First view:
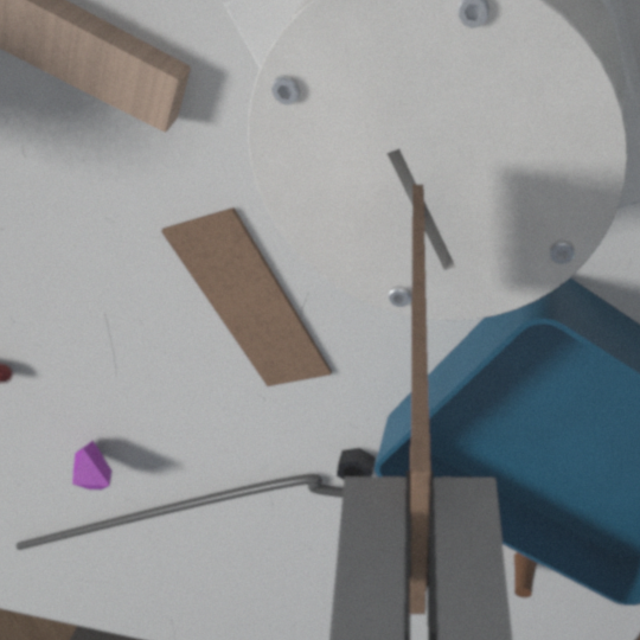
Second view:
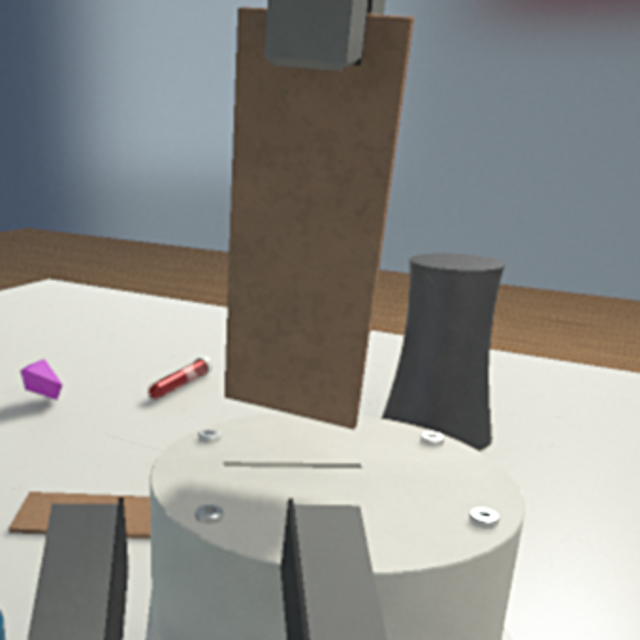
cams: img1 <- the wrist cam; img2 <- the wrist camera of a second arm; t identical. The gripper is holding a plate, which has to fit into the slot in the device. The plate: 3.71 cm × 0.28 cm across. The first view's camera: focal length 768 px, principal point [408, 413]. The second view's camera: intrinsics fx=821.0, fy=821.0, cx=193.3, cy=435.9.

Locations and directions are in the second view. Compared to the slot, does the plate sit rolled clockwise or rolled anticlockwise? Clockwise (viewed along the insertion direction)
clockwise
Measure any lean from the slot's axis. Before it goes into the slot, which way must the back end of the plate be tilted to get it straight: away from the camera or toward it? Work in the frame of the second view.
The back end must be tilted 10.2° away from the camera.
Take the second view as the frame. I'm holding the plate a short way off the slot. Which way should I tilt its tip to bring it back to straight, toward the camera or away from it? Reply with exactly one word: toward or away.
toward
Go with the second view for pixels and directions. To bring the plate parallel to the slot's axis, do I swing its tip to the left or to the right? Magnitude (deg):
1.5 degrees right
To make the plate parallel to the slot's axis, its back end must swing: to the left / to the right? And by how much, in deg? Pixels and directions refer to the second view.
1.5 degrees left
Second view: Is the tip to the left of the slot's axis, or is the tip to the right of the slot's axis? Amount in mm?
1.8 mm left
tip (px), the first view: [417, 252]
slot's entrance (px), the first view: [423, 213]
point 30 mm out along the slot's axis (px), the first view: [404, 280]
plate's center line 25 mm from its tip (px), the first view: [417, 307]
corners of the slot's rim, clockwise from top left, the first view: [386, 153], [399, 148], [456, 267], [444, 270]
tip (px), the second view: [288, 411]
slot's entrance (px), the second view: [292, 465]
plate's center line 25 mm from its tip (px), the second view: [296, 326]
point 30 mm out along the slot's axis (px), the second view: [298, 360]
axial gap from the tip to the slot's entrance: 15.7 mm
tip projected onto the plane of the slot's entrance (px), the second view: [285, 465]
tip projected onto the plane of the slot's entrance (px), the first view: [426, 218]
